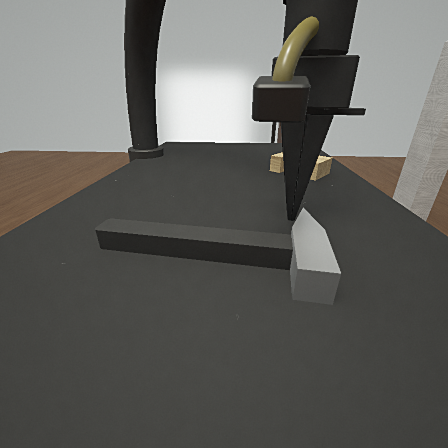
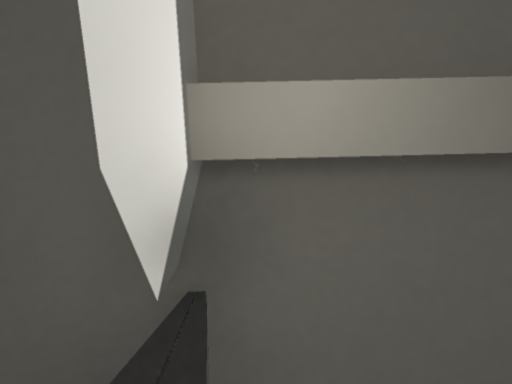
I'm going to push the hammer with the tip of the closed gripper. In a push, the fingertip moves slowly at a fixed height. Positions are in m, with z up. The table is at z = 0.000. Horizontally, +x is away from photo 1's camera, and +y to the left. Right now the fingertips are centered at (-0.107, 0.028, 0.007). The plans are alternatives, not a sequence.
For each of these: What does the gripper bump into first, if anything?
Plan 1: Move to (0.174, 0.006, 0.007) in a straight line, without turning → The U-shaped piece
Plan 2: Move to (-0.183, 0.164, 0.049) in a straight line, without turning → Nothing
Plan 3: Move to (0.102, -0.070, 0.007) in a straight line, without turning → The U-shaped piece
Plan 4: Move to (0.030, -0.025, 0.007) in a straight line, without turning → Nothing
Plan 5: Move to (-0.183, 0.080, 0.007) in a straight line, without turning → The hammer
